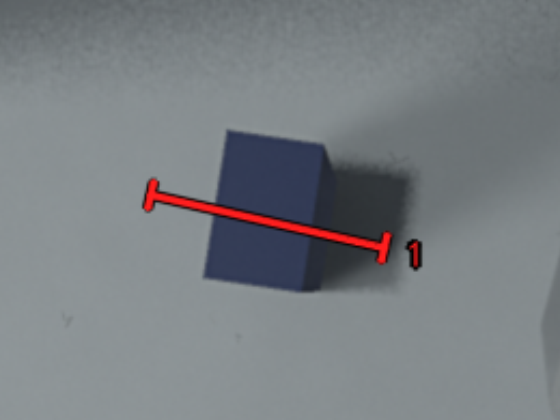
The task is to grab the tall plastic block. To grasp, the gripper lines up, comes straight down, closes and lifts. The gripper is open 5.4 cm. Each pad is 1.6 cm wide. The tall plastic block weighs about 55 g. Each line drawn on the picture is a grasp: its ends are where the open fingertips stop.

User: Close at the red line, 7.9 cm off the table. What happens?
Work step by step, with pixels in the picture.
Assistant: Open fingertips: (150, 195) and (384, 247)
Way in: clear.
The fingers overlap it by 0.4 cm from their tips.
Width at the pads: 2.2 cm
Once gripped, the pads press on it head-on.
Weight: about 55 g
Center of mass: (280, 222), 0.2 cm horizontally from the middle of where it's gripped
The pads can hold that.
Answer: It's held firmly, and lifts cleanly.
